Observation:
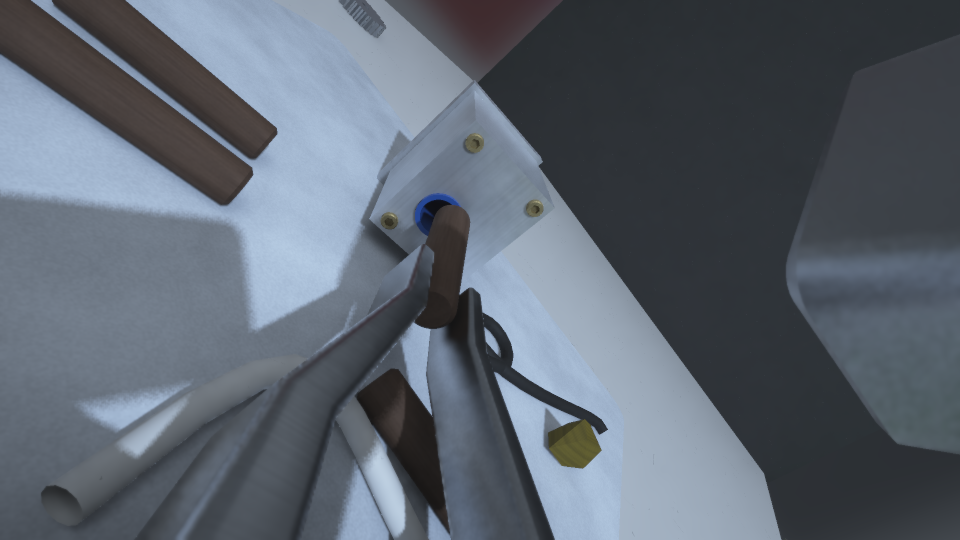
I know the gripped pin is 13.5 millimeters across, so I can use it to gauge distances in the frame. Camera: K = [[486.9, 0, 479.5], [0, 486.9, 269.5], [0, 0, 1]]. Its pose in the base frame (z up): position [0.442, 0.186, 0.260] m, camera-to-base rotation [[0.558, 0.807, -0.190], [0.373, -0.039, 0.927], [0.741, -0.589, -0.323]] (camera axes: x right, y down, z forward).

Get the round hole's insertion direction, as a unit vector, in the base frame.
[-0.58, 0.82, 0.00]
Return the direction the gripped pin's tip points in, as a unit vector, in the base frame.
[-0.51, 0.86, 0.00]
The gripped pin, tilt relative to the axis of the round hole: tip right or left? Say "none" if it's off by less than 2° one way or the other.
Right
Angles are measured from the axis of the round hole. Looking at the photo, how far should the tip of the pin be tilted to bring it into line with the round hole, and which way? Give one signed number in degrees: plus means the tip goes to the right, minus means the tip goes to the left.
-4°
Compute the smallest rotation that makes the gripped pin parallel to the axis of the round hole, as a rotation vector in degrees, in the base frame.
[0, 0, 5]
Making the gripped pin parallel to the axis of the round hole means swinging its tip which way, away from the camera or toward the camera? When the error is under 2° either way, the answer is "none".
Toward
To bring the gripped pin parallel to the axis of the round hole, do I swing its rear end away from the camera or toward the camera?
Away
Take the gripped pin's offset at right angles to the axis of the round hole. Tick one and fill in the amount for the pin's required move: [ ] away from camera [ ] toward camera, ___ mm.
Away from camera, 1 mm
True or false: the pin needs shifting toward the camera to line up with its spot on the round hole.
False
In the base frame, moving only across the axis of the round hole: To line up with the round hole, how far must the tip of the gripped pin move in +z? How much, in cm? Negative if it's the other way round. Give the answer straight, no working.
-0.4
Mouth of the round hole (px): (438, 217)
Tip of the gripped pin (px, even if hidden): (452, 220)
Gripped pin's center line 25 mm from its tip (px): (445, 248)
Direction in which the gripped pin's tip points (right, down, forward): [0.04, -0.45, 0.89]
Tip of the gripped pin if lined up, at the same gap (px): (438, 221)
